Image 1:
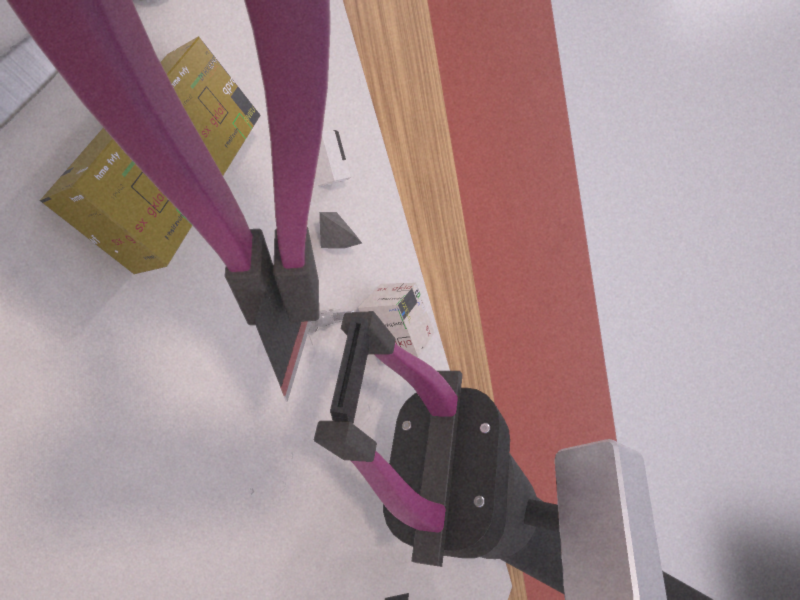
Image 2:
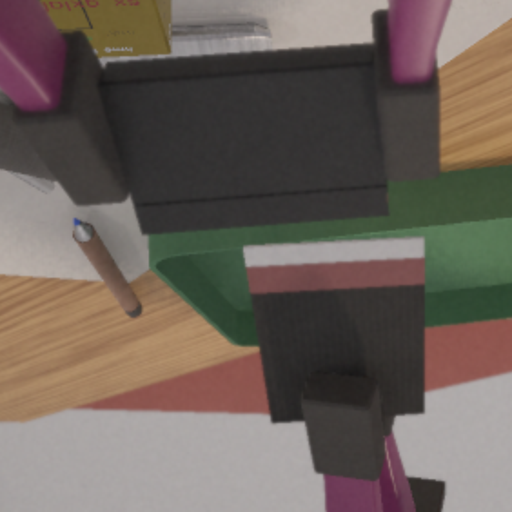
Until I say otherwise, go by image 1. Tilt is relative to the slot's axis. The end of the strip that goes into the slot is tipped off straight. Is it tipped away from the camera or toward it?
toward
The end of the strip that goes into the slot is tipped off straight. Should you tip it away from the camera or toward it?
away
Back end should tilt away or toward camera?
toward
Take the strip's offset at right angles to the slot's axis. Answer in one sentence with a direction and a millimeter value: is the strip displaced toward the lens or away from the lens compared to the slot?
It is displaced 1.5 mm toward the lens.
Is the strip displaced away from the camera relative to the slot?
No
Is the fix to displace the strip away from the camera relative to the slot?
Yes
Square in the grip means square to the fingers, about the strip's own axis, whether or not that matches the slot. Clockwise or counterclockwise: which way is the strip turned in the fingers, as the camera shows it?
clockwise
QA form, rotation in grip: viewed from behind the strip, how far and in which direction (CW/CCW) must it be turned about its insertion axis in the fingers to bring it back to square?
14.9° CCW
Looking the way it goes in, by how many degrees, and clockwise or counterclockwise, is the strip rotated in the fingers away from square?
It's rotated 14.9° clockwise away from square.
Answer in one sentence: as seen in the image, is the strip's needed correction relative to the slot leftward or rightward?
Its needed correction is rightward.
